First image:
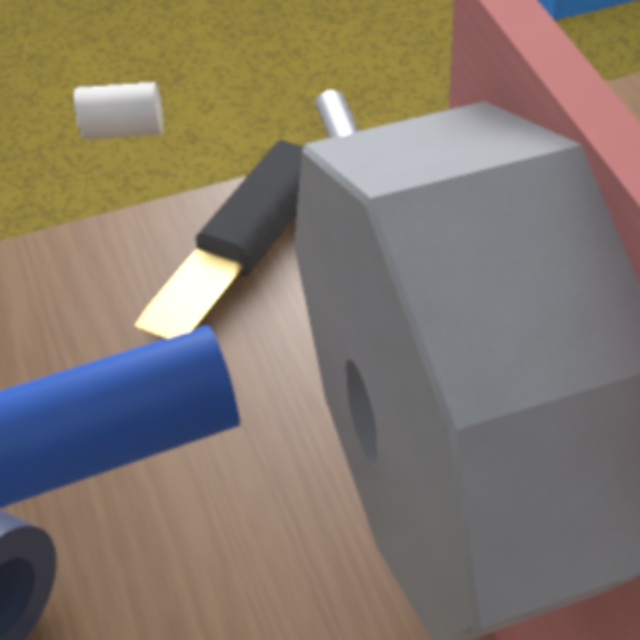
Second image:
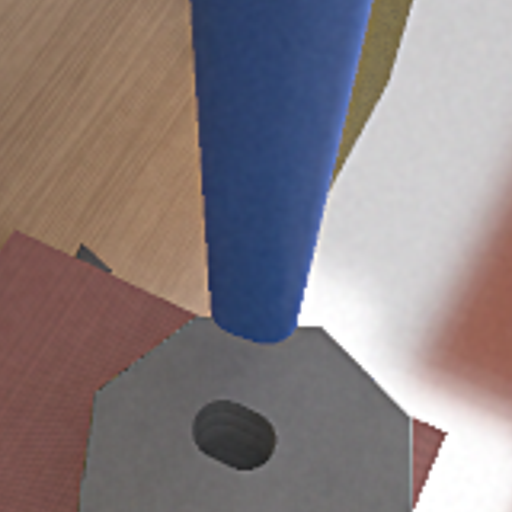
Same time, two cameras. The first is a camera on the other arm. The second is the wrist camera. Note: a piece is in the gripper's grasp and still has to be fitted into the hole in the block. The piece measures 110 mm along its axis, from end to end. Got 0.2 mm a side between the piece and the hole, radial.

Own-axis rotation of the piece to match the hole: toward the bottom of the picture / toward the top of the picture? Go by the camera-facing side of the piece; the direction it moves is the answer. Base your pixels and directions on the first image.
down
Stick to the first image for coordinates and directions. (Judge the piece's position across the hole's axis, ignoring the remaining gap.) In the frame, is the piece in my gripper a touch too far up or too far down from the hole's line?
up
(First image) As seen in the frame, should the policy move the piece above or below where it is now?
Below
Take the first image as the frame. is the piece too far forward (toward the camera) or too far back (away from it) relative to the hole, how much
too far back, 20.9 mm
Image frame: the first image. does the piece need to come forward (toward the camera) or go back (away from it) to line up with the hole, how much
forward, 20.9 mm
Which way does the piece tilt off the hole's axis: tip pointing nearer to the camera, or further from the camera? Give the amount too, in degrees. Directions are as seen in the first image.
further, 3 deg
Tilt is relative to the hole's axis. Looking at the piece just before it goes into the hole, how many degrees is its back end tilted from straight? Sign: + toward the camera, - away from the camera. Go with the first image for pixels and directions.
+3°
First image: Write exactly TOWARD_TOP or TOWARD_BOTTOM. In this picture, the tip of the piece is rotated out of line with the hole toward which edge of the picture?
TOWARD_TOP
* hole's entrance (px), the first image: [361, 413]
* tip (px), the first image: [223, 376]
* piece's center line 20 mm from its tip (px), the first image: [122, 410]
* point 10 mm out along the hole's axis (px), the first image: [307, 429]
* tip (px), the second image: [254, 309]
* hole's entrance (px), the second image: [234, 434]
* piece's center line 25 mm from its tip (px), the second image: [258, 256]
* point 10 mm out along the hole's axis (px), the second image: [235, 421]
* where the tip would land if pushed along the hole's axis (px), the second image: [250, 345]
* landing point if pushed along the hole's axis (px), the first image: [321, 349]
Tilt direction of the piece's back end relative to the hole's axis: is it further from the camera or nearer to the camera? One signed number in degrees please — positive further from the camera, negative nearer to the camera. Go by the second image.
-4
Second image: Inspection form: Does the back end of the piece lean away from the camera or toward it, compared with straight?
The back end leans 4° toward the camera.
